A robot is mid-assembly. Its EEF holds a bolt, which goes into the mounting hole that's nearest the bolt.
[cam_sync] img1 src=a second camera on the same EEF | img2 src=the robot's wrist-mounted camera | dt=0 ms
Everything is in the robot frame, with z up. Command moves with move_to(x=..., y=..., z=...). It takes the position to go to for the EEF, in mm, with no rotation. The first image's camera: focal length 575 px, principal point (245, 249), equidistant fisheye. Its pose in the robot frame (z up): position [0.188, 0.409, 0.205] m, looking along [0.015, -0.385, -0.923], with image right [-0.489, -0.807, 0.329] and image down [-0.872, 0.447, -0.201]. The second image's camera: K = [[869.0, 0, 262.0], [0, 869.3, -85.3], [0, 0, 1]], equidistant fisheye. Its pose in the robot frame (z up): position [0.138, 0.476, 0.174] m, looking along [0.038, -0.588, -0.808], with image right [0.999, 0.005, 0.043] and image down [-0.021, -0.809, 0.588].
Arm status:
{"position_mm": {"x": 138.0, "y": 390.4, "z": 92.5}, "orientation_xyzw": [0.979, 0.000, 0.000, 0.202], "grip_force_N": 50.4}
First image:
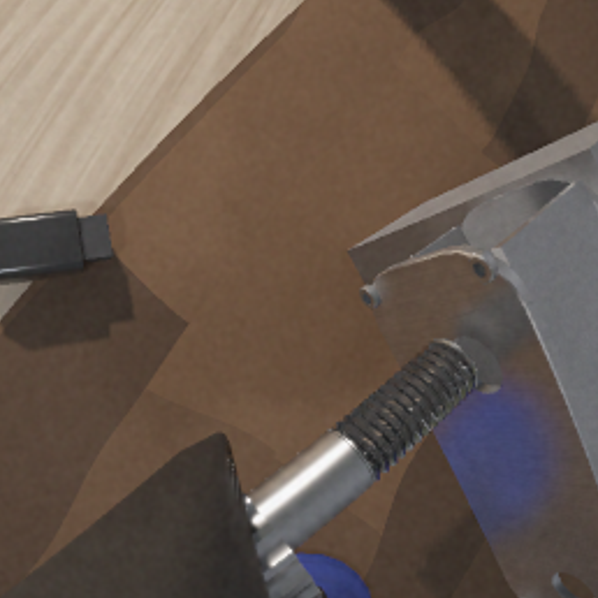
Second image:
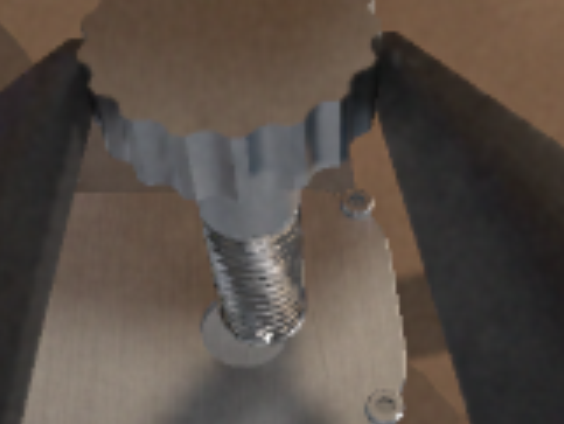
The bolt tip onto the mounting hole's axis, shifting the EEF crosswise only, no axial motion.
move_to(x=134.5, y=390.4, z=93.9)
